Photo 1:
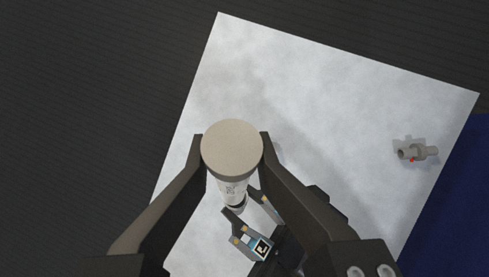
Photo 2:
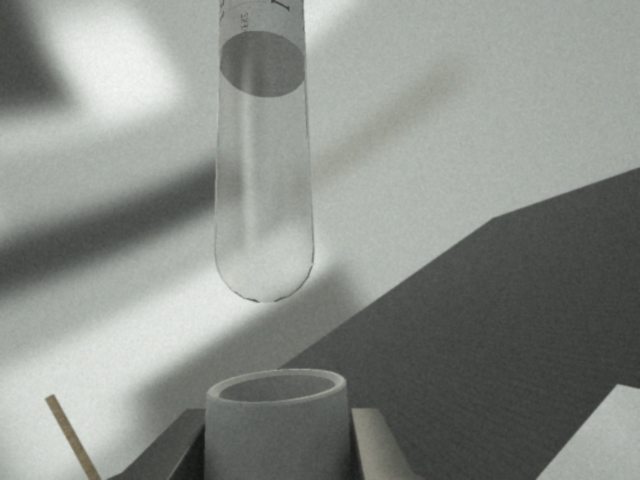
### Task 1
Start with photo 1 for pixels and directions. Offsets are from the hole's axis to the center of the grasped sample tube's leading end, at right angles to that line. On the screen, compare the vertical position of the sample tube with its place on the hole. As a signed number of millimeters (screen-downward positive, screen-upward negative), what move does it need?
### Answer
-1 mm

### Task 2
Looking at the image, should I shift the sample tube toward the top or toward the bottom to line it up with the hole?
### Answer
Shift it toward the top of the image.

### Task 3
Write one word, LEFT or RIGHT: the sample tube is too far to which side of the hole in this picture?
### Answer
LEFT

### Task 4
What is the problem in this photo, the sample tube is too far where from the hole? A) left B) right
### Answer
A

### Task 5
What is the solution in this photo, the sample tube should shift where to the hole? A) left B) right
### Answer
B
